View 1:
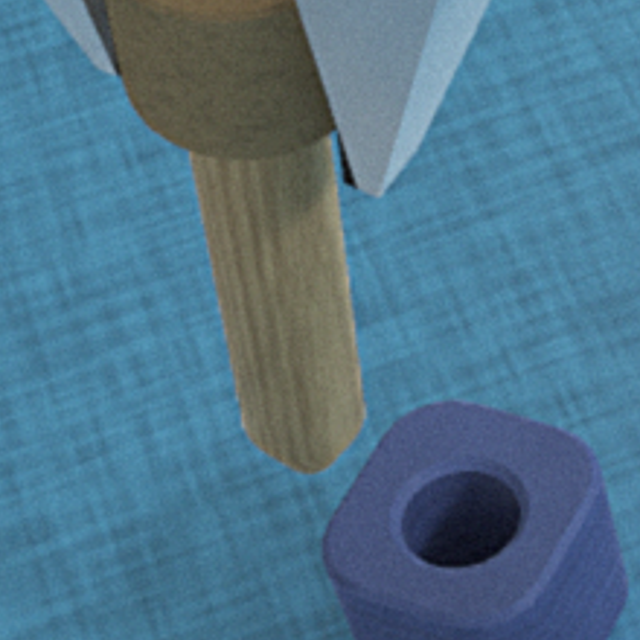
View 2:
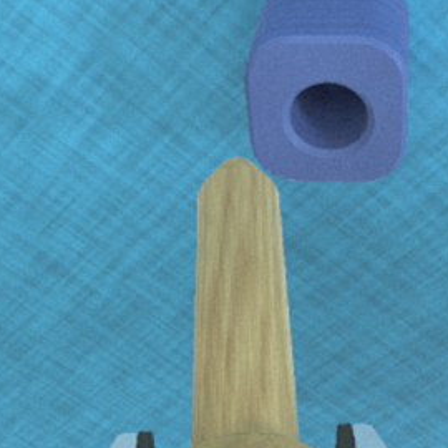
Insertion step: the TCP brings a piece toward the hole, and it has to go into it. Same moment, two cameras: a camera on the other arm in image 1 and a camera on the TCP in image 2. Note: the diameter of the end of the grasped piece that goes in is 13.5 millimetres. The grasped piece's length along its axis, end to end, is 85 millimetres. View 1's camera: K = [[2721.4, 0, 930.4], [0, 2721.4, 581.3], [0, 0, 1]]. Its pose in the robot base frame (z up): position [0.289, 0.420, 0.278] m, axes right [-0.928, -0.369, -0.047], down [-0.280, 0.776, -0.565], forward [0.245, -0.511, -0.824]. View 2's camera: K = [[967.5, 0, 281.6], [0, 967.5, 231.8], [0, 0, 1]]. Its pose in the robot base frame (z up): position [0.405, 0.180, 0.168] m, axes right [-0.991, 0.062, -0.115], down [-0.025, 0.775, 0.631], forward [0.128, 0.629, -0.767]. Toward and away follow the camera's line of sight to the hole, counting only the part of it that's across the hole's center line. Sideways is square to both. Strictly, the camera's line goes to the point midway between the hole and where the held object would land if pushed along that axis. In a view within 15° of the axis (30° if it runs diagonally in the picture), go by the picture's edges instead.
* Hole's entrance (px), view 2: x=328, y=120
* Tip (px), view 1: x=310, y=451
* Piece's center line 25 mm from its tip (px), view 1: x=289, y=322
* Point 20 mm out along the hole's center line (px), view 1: x=424, y=407
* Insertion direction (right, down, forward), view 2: [0.11, -0.63, 0.77]

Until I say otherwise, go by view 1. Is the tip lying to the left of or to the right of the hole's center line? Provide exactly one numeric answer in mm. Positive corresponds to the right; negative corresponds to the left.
-14
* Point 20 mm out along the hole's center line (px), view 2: x=318, y=188
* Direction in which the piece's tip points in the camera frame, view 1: [-0.11, 0.50, 0.86]
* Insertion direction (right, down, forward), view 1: [0.05, 0.56, 0.82]
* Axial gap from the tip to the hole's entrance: 10 mm
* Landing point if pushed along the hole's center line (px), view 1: x=330, y=504

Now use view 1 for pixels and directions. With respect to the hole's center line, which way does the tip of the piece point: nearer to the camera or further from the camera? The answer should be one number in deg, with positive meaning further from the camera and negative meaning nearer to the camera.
7

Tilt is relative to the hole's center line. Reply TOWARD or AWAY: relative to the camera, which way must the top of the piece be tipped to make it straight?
AWAY

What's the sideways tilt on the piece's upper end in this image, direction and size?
Right, 7°

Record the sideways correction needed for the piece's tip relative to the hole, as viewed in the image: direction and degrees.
Right, 7°
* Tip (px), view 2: x=237, y=171
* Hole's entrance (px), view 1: x=459, y=513

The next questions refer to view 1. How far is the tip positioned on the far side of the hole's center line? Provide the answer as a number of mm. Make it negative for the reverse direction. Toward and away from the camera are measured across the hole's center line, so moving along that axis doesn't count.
7

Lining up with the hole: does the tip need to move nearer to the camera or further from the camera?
Nearer
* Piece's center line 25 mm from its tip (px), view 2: x=240, y=267
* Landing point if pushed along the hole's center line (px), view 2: x=246, y=138

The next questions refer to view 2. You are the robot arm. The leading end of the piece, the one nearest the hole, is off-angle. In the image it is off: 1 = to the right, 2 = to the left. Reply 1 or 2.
2

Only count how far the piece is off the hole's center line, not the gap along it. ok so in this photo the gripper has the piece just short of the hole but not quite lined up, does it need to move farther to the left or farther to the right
farther to the right
